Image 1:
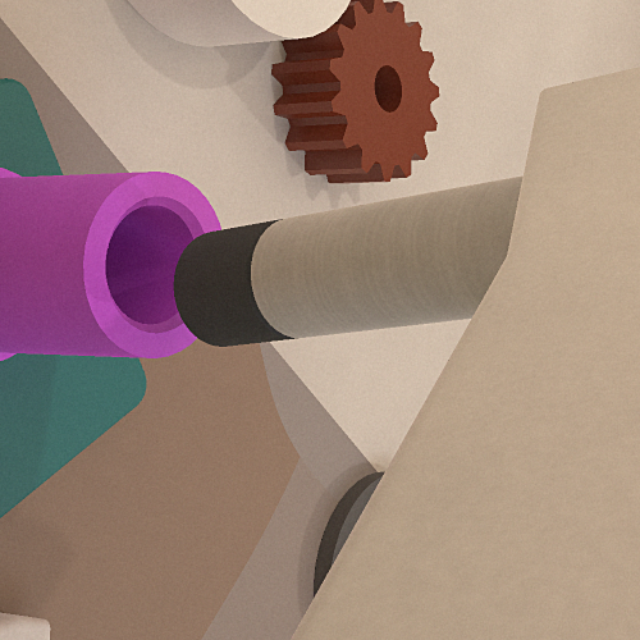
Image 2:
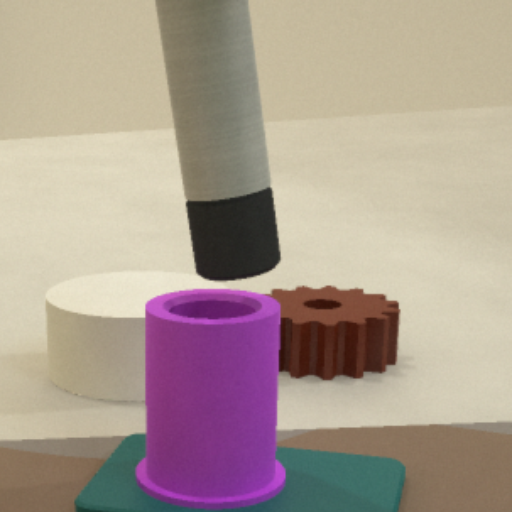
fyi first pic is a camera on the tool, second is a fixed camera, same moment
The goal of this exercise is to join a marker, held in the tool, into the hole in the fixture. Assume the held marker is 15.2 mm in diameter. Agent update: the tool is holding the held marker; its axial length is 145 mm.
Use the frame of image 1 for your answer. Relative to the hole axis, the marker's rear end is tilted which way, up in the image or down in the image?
Up
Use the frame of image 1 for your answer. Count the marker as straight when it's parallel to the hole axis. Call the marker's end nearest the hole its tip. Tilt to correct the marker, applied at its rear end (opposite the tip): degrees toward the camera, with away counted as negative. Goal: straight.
-6.1°
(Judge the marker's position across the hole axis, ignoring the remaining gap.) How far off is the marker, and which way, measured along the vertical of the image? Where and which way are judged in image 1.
3.2 mm toward the bottom
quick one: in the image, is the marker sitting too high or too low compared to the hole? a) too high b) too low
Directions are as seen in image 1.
b
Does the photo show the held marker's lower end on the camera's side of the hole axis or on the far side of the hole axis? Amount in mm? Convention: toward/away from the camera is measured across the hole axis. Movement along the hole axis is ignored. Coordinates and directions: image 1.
Far side, 3.4 mm
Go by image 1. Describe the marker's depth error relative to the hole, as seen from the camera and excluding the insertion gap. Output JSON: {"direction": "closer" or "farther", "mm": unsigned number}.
{"direction": "farther", "mm": 3.4}
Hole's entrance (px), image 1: (160, 264)
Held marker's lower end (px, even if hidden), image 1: (216, 289)
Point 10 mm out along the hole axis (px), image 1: (220, 264)
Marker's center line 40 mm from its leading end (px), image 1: (459, 253)
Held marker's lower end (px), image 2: (238, 270)
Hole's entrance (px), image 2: (212, 305)
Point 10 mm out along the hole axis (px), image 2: (212, 251)
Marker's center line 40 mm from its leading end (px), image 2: (206, 40)
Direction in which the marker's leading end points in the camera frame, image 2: [0.19, 0.93, 0.32]
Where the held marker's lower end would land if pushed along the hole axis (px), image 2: (238, 304)
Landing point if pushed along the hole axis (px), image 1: (178, 289)
